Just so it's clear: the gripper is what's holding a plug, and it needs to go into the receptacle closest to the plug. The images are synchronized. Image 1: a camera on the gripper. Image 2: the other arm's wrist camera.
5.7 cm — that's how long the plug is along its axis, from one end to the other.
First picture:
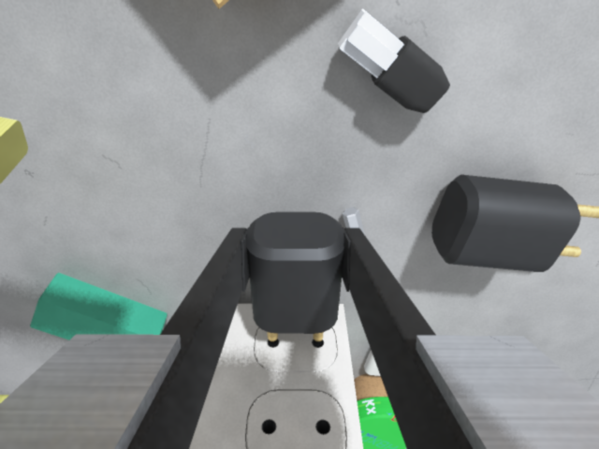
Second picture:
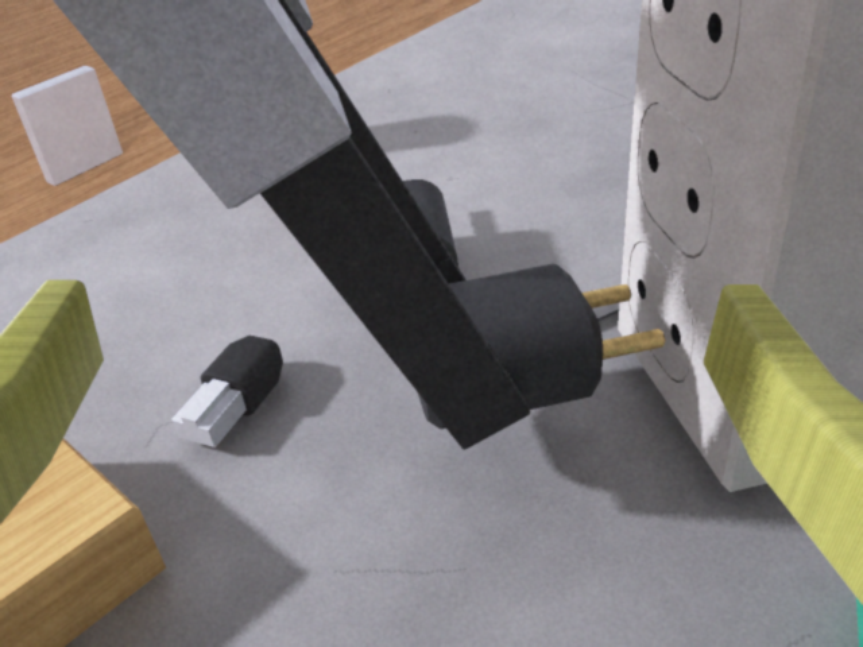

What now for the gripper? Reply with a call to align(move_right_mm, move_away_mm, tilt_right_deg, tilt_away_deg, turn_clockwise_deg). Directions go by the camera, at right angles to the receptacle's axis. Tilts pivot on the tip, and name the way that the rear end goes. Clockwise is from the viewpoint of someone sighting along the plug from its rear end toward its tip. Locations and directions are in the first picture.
align(0.1, 0.0, 0, 0, 0)
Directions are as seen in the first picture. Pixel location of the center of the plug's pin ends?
(295, 337)
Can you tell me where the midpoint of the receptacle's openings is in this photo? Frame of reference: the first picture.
(295, 342)
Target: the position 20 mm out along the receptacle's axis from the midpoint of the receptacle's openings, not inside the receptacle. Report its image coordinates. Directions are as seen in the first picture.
(295, 310)
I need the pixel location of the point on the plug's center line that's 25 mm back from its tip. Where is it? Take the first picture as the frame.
(295, 295)
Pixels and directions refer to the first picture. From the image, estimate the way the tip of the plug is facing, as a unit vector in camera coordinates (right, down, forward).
[0.01, 0.81, 0.59]
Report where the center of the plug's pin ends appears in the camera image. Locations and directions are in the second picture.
(644, 314)
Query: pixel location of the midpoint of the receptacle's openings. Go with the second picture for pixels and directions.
(658, 310)
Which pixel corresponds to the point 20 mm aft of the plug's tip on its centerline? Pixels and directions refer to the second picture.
(565, 330)
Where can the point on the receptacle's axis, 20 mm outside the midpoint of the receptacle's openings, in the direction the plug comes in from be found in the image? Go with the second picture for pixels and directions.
(579, 327)
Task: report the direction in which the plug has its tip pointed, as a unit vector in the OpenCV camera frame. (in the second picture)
[0.97, -0.20, 0.12]
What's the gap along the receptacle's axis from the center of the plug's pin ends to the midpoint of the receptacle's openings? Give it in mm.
3.4 mm
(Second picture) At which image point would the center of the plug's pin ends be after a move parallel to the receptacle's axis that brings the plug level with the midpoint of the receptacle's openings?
(658, 311)
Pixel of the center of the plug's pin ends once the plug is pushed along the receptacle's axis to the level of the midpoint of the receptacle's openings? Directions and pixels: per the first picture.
(295, 342)
